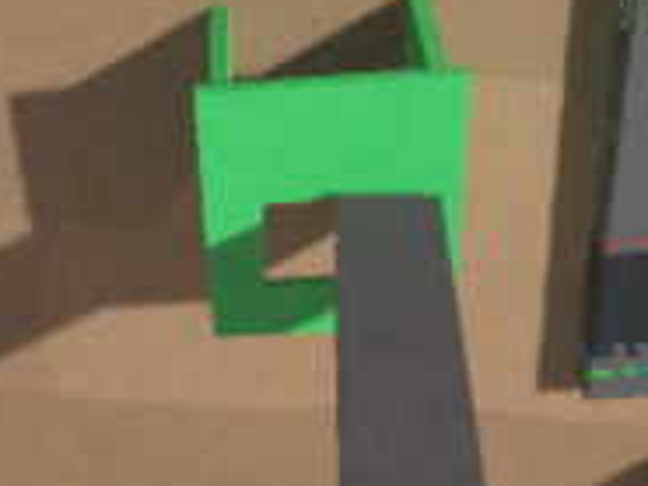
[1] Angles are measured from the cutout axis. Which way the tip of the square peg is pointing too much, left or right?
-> It points too much to the right.

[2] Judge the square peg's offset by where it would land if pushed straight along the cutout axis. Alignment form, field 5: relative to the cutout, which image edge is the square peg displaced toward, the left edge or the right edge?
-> Right edge

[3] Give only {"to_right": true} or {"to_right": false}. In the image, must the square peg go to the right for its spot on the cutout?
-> {"to_right": false}

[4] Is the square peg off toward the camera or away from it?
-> toward

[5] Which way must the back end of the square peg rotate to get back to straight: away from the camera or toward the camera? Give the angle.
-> Away from the camera, 3°

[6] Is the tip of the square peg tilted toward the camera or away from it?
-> away

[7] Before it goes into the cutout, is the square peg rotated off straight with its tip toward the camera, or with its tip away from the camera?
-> It's rotated with its tip away from the camera.
